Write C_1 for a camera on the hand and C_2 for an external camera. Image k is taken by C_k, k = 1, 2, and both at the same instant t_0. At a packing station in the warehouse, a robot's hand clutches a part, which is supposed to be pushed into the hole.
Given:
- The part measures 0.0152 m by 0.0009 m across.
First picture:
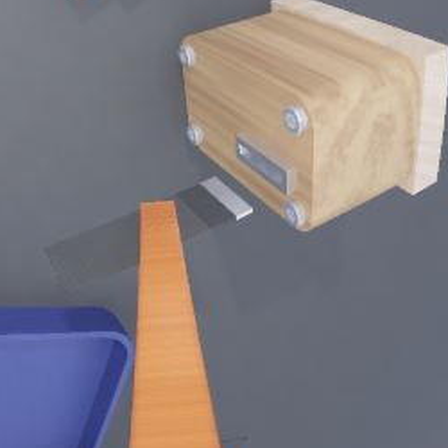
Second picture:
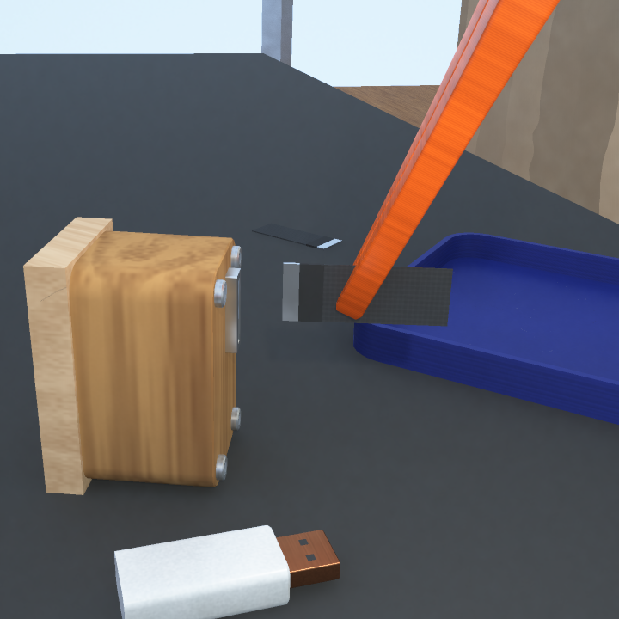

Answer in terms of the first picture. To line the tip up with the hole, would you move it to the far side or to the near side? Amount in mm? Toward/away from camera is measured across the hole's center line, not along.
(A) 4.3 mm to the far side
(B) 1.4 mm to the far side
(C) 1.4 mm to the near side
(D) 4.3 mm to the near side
A
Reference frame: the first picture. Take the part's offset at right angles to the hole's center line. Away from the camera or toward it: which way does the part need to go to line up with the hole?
away
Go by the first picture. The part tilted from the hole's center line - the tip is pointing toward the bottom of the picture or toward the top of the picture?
Up
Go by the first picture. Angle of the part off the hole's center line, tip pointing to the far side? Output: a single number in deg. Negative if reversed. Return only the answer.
-1
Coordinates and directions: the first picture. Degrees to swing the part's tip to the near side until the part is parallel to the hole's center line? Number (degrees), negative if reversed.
-1
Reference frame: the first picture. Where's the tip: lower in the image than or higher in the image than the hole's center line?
Lower
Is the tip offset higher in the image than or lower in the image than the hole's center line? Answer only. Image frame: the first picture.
Lower
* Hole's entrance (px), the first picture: (259, 164)
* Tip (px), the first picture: (233, 193)
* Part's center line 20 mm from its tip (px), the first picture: (151, 229)
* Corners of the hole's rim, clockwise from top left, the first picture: (240, 145), (280, 175), (280, 184), (240, 153)
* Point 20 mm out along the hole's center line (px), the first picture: (183, 193)
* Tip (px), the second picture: (282, 291)
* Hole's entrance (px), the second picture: (238, 311)
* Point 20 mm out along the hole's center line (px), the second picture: (318, 316)
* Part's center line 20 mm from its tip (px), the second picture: (363, 294)
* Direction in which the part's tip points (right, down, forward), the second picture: [-1.00, -0.04, 0.01]
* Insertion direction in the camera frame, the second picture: [-1.00, -0.06, 0.05]
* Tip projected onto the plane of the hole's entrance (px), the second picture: (239, 289)
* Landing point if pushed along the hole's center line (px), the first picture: (274, 176)
